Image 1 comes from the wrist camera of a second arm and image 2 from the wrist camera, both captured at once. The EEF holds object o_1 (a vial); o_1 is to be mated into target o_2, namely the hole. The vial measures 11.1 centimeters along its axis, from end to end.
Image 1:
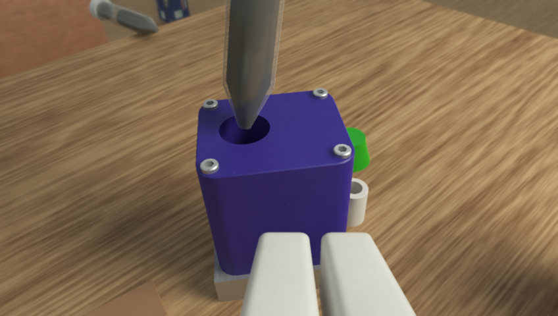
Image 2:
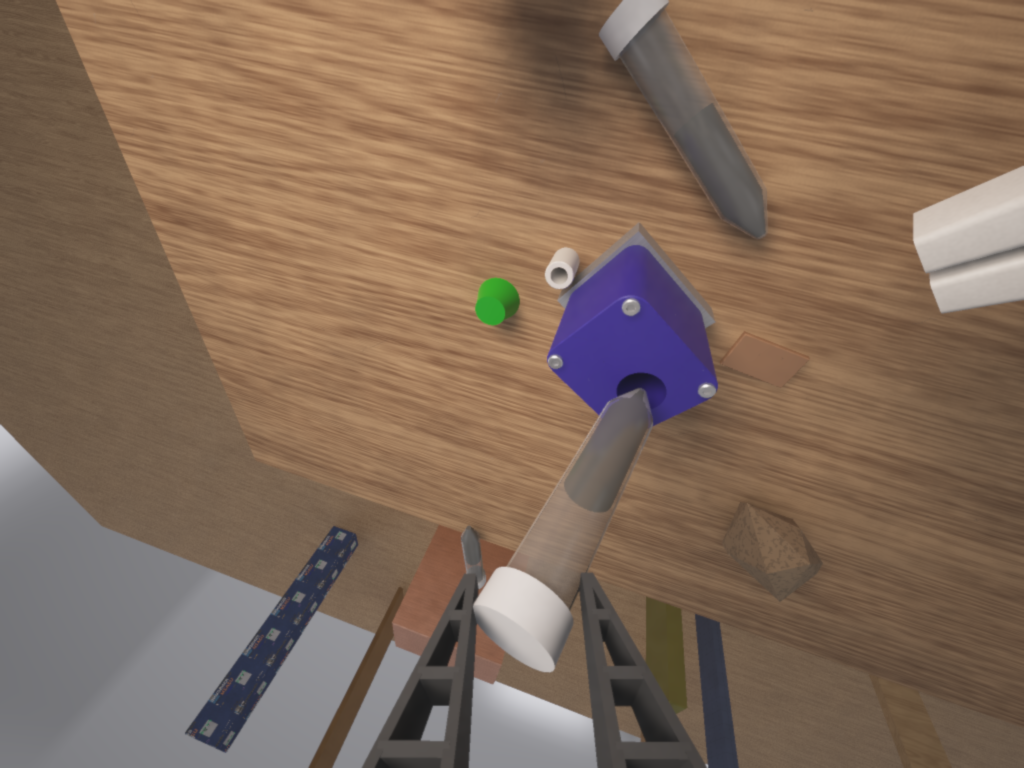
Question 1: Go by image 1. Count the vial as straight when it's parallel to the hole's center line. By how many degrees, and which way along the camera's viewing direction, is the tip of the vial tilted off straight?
11.0° toward the camera
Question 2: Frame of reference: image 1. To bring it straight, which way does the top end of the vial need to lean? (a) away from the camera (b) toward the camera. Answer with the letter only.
b
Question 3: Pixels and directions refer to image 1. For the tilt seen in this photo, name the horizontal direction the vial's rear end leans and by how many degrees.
Right, 10.8°
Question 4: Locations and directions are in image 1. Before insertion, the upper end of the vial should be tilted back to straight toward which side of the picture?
Left
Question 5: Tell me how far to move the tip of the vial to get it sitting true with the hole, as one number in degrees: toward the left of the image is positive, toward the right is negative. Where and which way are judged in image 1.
-10.8°
